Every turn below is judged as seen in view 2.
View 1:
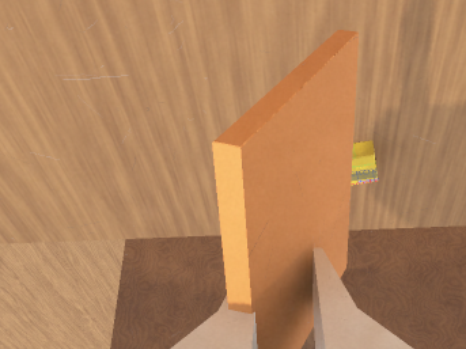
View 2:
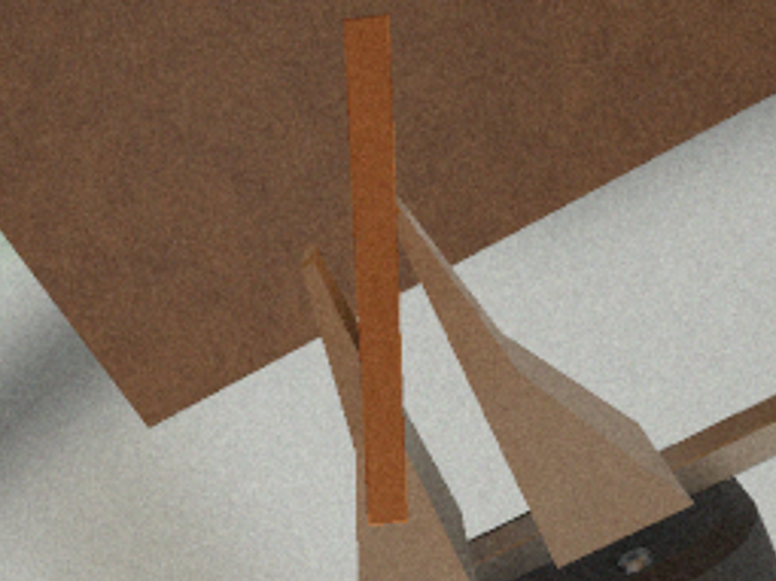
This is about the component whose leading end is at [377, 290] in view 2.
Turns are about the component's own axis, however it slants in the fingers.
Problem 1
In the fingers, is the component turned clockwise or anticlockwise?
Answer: clockwise
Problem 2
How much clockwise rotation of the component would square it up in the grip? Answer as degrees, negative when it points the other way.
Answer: -24.4
